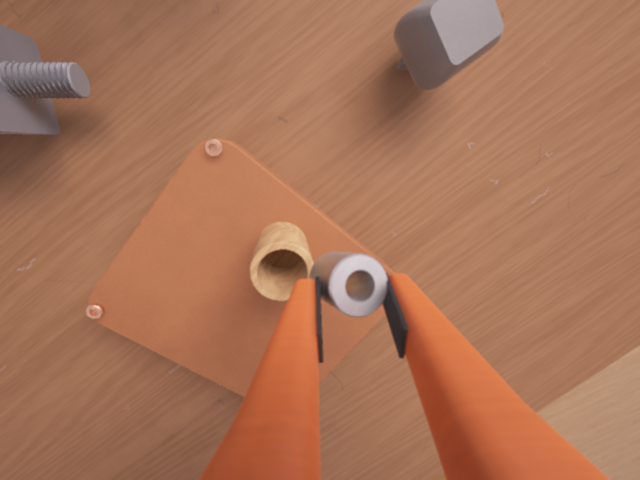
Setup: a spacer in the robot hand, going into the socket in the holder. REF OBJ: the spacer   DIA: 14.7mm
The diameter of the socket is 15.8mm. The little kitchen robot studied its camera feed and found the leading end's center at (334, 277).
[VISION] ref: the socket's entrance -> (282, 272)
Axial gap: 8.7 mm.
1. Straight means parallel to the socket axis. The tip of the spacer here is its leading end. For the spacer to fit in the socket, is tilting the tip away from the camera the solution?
No

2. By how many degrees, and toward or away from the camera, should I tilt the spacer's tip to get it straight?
16 degrees, toward the camera.

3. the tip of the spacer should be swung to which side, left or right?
right

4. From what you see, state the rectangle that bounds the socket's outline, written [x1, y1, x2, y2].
[256, 249, 307, 295]

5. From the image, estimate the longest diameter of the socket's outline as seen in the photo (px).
51

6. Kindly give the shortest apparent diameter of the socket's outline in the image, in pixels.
46

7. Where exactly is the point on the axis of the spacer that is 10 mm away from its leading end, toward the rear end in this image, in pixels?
(347, 281)

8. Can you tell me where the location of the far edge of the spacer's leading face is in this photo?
(340, 301)

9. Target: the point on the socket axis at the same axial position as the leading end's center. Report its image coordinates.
(283, 285)
